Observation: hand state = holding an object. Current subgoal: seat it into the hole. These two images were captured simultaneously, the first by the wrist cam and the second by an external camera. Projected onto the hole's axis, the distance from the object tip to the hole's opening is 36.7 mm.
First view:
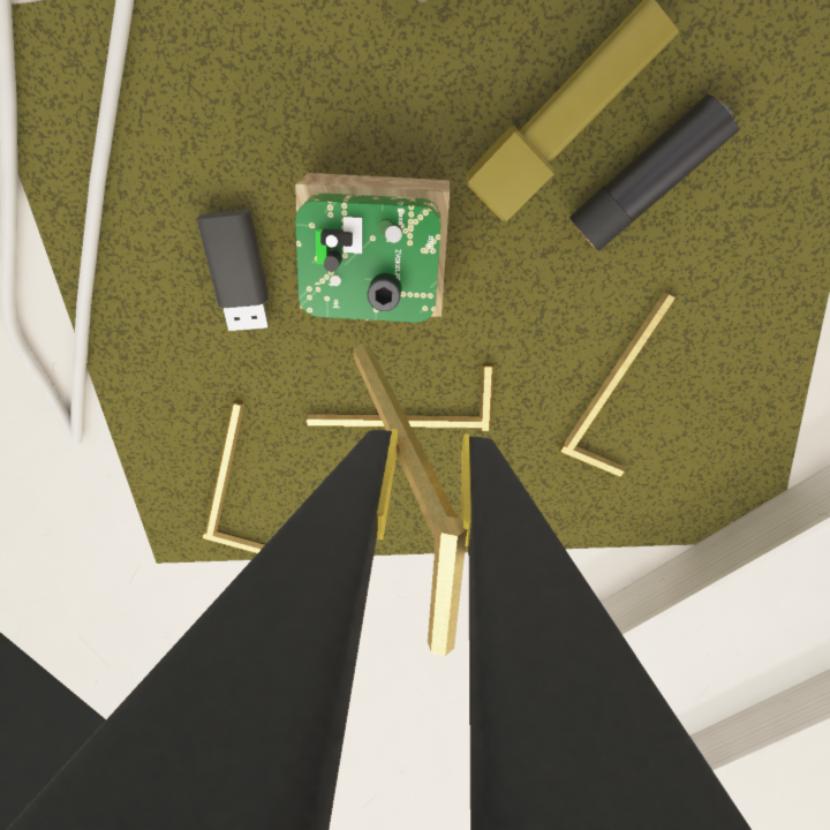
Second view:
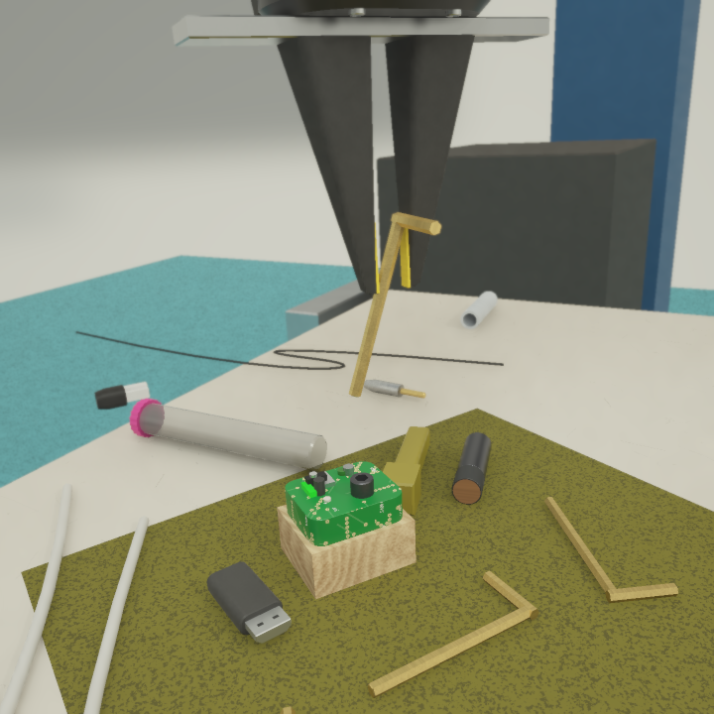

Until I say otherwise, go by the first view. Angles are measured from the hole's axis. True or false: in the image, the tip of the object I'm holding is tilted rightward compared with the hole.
False
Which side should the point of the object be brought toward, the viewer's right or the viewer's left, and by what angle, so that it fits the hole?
The viewer's right, 18°
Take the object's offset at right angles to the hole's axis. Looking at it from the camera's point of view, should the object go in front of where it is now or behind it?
front
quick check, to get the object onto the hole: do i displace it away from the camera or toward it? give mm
toward the camera, 2.0 mm
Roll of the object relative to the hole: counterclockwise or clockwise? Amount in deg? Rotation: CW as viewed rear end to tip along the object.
0°
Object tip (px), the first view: (362, 352)
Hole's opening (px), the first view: (383, 296)
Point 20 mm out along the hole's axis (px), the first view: (376, 321)
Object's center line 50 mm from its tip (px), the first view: (419, 472)
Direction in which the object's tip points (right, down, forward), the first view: [-0.26, -0.49, 0.83]
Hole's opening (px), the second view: (361, 477)
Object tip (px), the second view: (354, 395)
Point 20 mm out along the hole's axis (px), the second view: (359, 432)
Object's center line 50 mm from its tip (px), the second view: (387, 267)
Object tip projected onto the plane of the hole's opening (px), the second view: (359, 480)
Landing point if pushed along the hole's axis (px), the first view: (376, 300)
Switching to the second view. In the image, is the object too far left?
Yes
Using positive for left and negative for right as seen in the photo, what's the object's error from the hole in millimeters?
+1.1 mm
